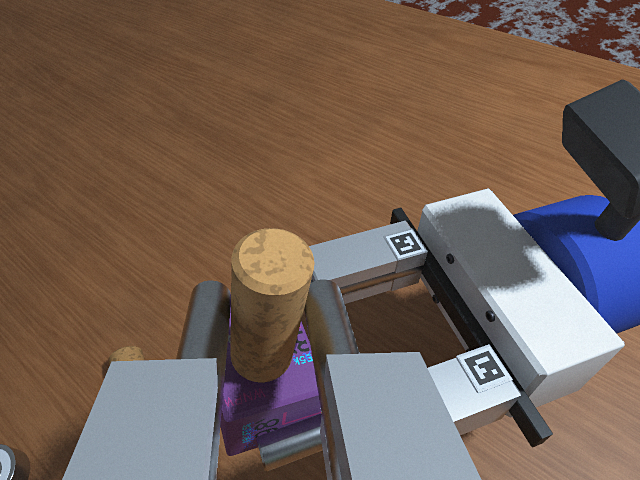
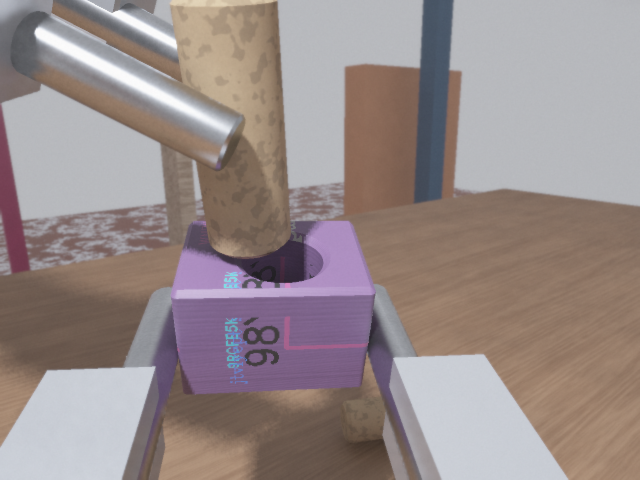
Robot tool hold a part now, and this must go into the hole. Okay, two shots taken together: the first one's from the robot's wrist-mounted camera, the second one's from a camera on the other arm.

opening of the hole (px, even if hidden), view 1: (263, 336)
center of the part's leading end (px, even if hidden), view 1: (261, 354)
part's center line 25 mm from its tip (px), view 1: (265, 323)
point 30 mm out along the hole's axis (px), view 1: (266, 292)
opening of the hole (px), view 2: (282, 254)
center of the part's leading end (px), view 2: (250, 240)
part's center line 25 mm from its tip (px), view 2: (241, 158)
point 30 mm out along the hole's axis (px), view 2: (285, 155)
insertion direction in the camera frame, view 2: [-0.06, 0.86, 0.51]
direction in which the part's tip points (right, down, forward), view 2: [0.02, 0.85, 0.52]
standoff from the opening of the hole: 2.9 mm
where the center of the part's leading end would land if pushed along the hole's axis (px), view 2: (251, 248)
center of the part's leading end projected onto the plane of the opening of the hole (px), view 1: (261, 358)
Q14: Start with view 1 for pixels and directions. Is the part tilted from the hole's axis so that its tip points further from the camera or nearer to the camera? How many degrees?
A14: 4 deg further
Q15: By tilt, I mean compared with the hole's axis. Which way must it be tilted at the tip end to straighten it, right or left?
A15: right
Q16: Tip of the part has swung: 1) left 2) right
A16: 1
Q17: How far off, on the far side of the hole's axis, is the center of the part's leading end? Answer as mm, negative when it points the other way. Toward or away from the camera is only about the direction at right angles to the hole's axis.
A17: -9.7
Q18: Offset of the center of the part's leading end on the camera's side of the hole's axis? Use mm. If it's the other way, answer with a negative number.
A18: 9.7
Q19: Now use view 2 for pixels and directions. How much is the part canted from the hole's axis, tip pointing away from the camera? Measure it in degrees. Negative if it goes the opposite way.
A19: 0
